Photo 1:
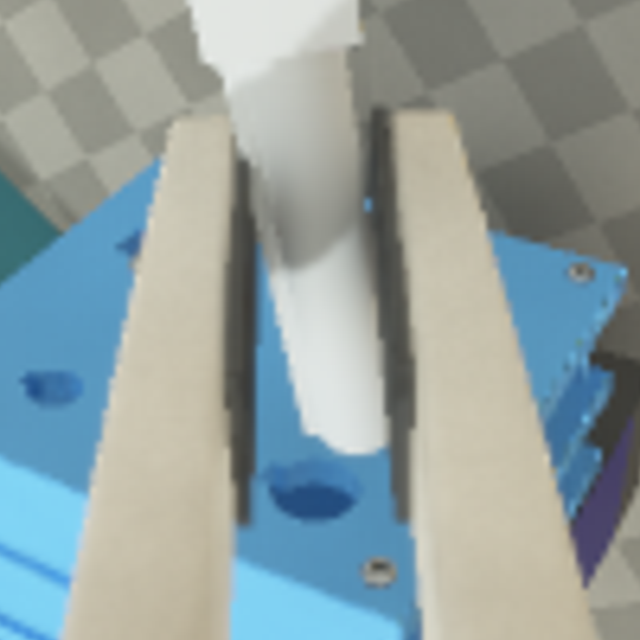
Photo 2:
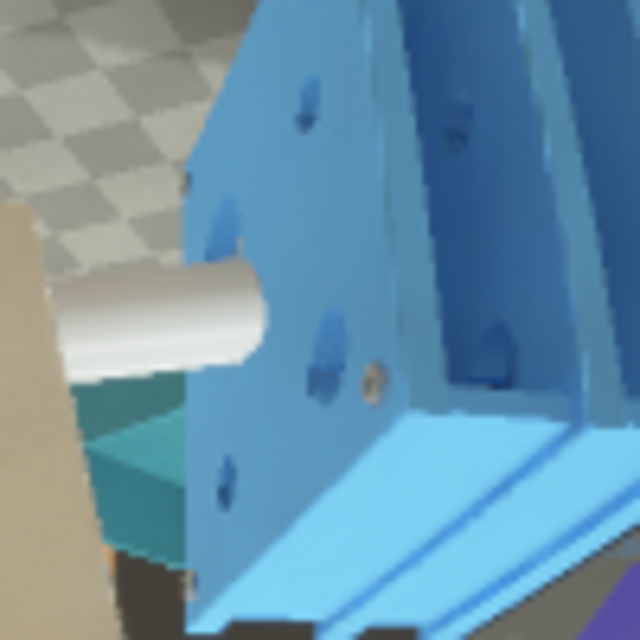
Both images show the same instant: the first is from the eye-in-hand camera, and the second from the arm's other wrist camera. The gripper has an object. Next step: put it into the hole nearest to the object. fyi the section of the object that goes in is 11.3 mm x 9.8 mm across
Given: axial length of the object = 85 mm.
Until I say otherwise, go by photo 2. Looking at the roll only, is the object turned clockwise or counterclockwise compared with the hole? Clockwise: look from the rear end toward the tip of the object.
Counterclockwise
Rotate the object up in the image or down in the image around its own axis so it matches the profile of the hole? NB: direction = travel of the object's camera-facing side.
Down
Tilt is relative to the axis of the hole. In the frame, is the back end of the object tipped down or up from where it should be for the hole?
down
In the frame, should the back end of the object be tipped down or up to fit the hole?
up
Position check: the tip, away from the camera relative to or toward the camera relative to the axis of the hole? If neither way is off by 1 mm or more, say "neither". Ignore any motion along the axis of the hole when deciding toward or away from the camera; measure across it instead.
Toward
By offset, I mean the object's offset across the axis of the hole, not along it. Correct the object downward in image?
Yes
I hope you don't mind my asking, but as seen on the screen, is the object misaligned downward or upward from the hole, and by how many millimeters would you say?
Upward, 4.7 mm
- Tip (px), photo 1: (360, 422)
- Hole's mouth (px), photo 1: (315, 489)
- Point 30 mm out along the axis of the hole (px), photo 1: (313, 291)
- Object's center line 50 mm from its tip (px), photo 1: (297, 92)
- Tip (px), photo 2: (249, 304)
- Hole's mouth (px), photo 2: (329, 356)
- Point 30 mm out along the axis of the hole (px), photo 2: (60, 329)
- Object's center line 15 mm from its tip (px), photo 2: (113, 319)
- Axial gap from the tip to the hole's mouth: 10.6 mm
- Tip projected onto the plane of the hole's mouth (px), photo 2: (342, 314)
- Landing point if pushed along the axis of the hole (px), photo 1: (360, 487)
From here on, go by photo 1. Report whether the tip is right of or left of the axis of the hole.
Right
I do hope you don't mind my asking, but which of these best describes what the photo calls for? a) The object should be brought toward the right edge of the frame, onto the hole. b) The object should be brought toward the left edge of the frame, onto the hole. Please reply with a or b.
b
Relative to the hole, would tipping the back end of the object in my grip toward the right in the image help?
Yes
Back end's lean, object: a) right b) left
b
